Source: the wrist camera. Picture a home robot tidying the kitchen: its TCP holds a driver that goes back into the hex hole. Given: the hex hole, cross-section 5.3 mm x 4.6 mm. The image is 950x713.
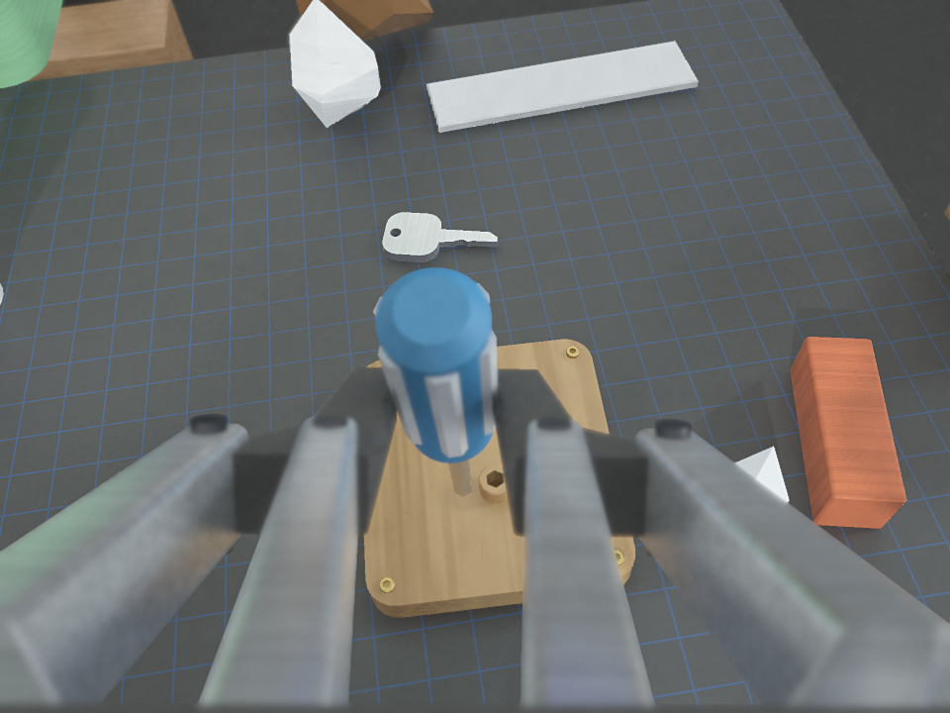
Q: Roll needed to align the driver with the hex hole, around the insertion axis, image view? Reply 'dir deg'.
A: ccw 6
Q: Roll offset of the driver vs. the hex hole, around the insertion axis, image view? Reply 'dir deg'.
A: cw 6
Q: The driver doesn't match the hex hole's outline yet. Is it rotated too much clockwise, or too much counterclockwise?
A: It's rotated too much clockwise.
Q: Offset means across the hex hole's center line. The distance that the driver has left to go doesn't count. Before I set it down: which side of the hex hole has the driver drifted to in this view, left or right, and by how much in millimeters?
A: Left, 8.6 millimeters
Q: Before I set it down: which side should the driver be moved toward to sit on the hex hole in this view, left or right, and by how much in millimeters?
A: Right, 8.6 millimeters
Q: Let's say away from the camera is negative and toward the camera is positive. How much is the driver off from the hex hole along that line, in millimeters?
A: +5.9 mm
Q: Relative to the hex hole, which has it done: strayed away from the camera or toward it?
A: toward
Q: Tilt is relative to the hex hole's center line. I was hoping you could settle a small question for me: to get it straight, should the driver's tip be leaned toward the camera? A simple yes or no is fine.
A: Yes
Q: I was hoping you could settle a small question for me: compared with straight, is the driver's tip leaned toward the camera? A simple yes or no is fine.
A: No
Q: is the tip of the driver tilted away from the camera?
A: yes
